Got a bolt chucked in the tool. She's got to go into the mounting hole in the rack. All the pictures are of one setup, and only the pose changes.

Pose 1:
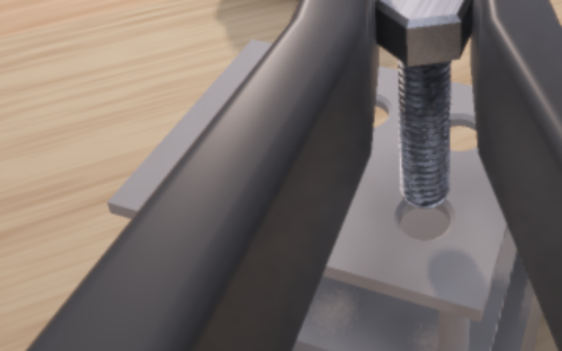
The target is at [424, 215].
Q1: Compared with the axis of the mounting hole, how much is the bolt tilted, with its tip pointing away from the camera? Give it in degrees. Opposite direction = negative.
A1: 0
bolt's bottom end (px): [424, 190]

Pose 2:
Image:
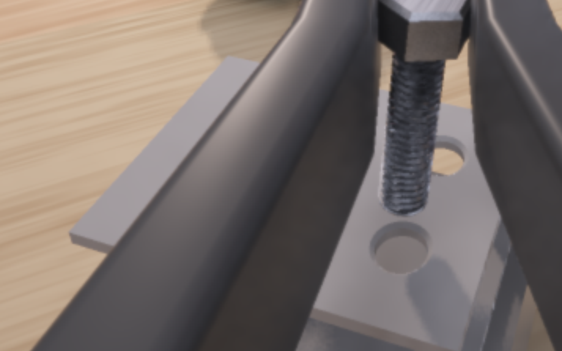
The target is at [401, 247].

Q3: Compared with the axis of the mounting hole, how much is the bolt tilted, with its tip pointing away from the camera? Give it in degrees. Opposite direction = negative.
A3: -4
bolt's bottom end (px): [402, 199]

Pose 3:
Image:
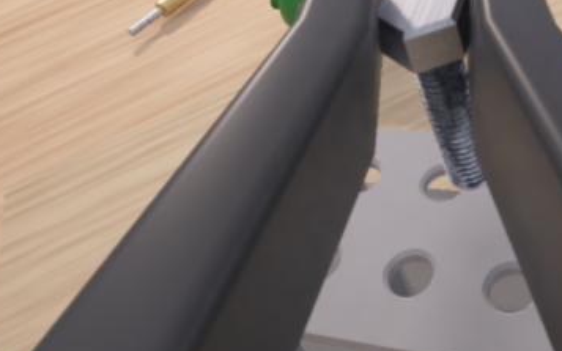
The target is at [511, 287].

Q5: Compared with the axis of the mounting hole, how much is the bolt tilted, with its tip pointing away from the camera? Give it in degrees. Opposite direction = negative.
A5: +6
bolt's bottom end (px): [470, 171]

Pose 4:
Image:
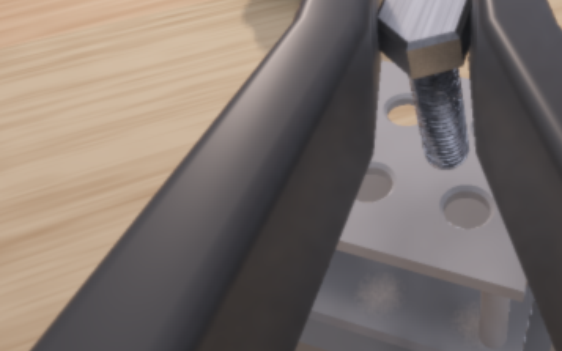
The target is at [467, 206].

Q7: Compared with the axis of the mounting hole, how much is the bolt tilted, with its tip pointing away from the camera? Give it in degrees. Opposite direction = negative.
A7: +15
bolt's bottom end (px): [446, 150]

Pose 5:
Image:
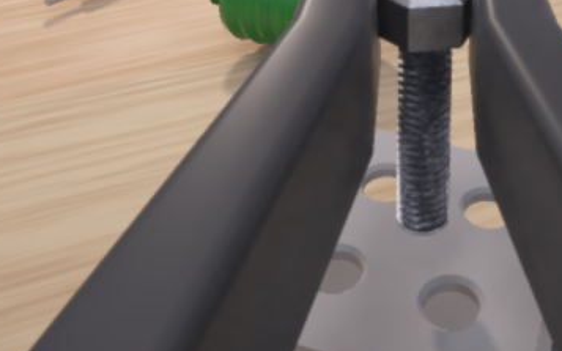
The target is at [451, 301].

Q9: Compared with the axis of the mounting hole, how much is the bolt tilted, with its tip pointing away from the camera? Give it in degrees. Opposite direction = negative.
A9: -7
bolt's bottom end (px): [422, 220]

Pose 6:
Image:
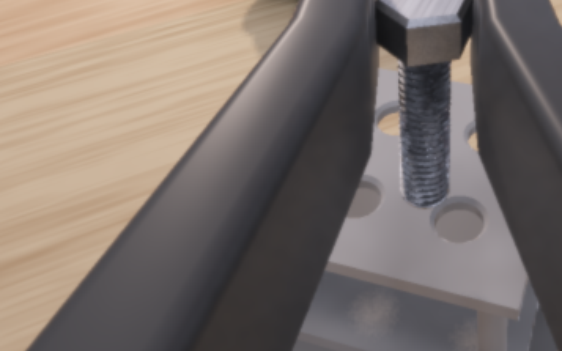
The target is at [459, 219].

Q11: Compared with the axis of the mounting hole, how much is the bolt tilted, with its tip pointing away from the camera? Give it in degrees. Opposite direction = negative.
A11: 0
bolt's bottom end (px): [424, 190]

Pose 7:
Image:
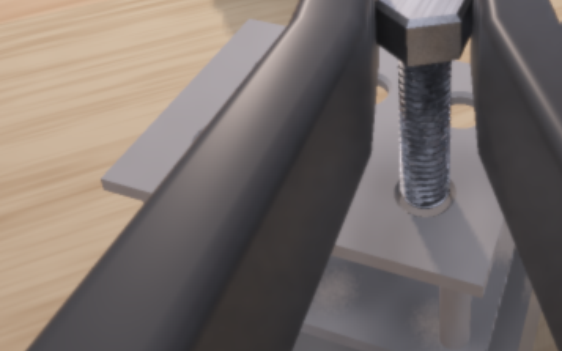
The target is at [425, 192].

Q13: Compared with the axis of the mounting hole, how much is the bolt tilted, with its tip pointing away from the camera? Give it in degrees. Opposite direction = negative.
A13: 0
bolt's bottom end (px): [425, 191]

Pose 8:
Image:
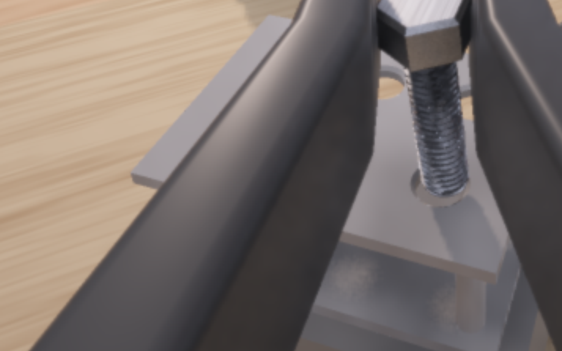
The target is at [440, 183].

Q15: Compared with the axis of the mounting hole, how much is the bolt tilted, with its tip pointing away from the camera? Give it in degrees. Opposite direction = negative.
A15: +3
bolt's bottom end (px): [445, 178]
